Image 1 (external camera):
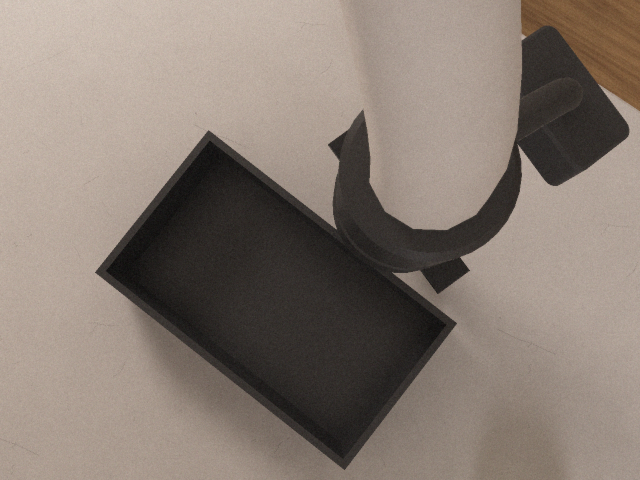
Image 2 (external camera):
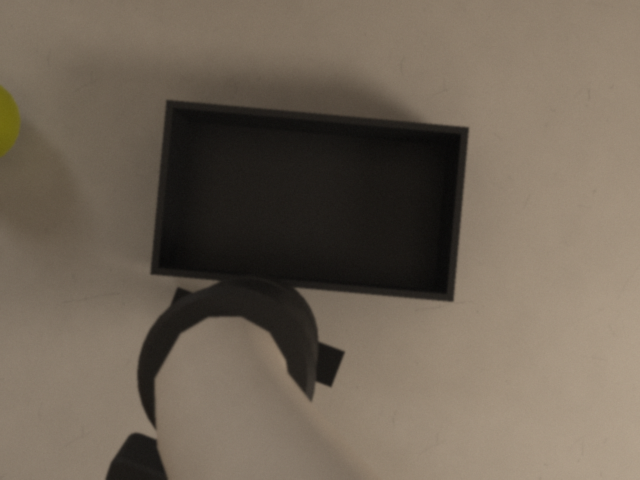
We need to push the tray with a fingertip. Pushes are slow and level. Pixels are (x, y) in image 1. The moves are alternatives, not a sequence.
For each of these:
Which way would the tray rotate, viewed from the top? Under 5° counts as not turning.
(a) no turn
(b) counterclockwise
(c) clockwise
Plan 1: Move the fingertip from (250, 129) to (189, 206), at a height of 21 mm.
b
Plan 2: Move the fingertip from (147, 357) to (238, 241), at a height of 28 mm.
c
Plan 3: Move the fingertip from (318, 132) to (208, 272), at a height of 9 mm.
b
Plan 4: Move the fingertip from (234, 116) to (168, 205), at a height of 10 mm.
b
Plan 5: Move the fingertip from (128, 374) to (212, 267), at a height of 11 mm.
c
